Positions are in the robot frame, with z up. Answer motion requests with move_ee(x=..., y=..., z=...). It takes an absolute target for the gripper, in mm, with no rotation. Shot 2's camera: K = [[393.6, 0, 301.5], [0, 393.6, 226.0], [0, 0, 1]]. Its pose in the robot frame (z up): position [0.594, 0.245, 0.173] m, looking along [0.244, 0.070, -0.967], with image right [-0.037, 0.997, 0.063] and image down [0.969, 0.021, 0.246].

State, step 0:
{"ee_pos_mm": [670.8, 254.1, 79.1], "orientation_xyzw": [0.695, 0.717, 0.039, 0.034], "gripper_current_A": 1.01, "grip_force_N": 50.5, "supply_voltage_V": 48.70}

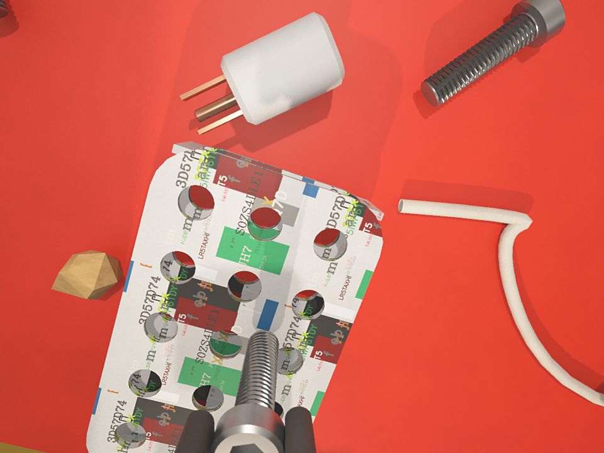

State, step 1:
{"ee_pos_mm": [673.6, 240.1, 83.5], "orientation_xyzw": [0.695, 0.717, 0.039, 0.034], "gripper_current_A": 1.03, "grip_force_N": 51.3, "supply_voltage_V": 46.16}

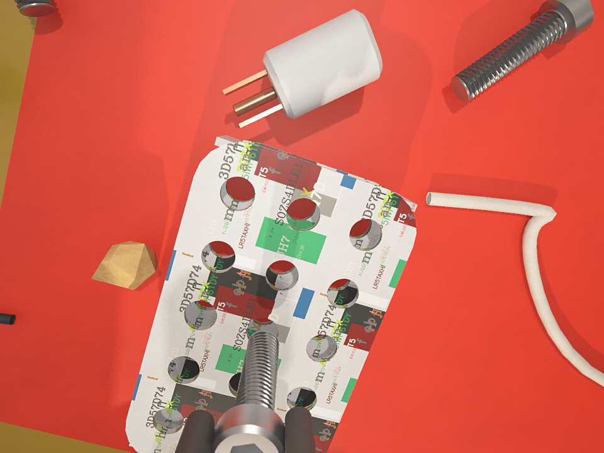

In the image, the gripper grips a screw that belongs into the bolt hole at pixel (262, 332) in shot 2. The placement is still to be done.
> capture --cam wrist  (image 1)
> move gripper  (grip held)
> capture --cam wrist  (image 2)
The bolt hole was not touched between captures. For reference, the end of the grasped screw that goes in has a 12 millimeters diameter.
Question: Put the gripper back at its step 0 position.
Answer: move_ee(x=670.8, y=254.1, z=79.1)
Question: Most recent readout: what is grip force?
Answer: 51.3 N
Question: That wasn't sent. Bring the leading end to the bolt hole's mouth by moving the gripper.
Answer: move_ee(x=673.6, y=239.4, z=75.2)
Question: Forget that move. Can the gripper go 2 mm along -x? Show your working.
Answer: Now at [673.6, 240.1, 83.5]
Move by [-2.0, 0.0, 0.0]
x: 673.6 - 2.0 = 671.6
y: 240.1 + 0.0 = 240.1
z: 83.5 + 0.0 = 83.5
Final answer: move_ee(x=671.6, y=240.1, z=83.5)
